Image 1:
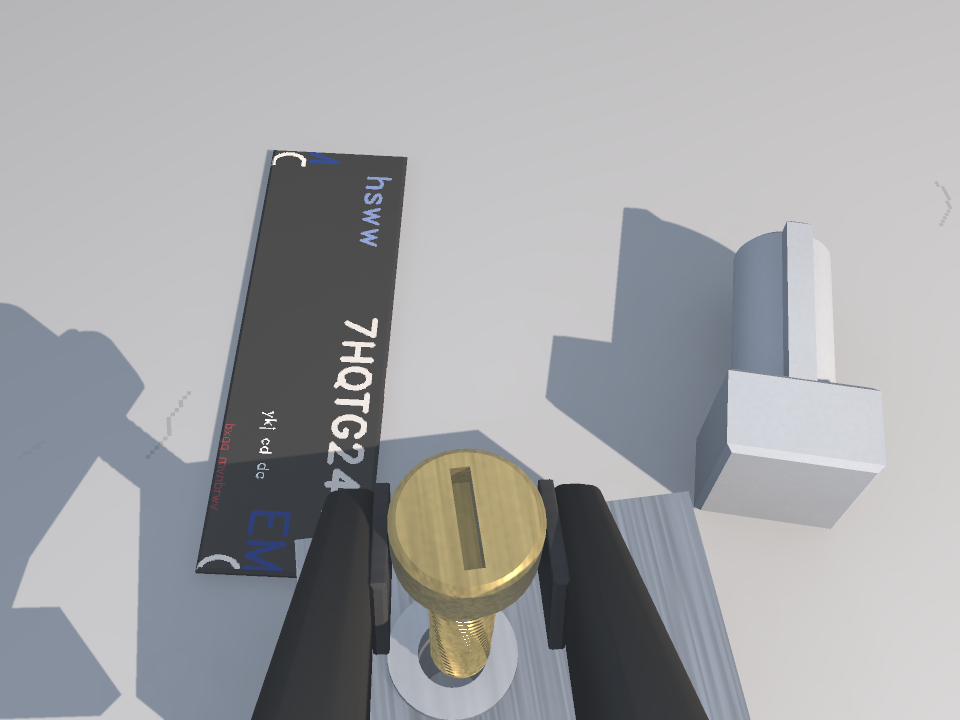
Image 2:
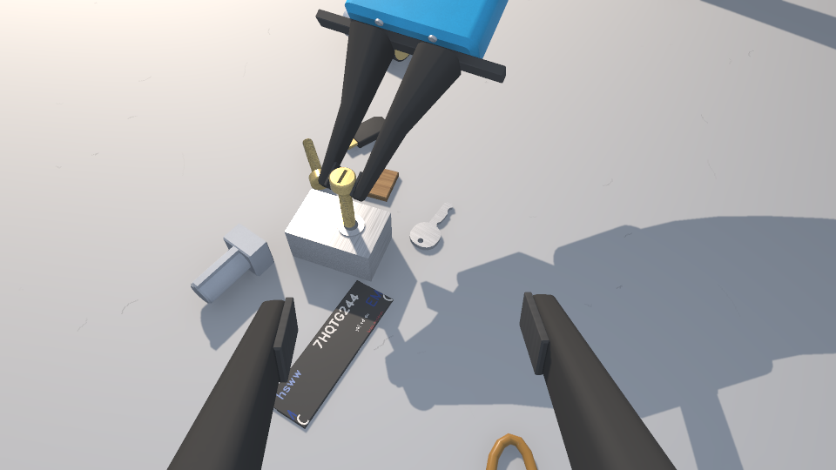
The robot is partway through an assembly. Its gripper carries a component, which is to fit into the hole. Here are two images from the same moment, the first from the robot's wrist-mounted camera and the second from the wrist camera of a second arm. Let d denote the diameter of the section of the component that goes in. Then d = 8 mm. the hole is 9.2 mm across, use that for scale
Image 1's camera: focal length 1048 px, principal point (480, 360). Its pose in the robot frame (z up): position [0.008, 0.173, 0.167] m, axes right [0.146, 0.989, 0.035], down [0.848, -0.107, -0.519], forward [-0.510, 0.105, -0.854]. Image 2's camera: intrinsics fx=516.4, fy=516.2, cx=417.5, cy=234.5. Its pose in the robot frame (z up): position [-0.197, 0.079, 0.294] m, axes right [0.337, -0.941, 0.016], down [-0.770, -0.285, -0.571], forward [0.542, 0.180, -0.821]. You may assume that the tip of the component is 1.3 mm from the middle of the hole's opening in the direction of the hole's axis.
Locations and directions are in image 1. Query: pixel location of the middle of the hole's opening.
(452, 652)
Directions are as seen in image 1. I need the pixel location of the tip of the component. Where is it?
(460, 649)
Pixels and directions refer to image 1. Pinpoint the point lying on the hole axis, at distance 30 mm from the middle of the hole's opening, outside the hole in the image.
(456, 573)
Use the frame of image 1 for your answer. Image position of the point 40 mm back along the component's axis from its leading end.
(466, 533)
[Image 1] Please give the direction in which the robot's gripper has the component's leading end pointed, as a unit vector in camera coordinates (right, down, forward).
[-0.03, 0.52, 0.85]
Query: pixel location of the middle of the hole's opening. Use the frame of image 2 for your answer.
(350, 224)
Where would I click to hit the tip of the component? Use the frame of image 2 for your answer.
(349, 222)
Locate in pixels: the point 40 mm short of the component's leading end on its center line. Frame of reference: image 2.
(343, 181)
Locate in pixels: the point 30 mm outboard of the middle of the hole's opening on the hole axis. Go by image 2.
(346, 194)
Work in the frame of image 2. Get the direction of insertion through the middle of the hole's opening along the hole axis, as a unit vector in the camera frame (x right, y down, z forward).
[-0.02, 0.57, 0.82]
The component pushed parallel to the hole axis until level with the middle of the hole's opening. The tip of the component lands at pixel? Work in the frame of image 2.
(349, 224)
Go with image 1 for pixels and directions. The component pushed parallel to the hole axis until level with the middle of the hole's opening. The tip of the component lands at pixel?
(460, 651)
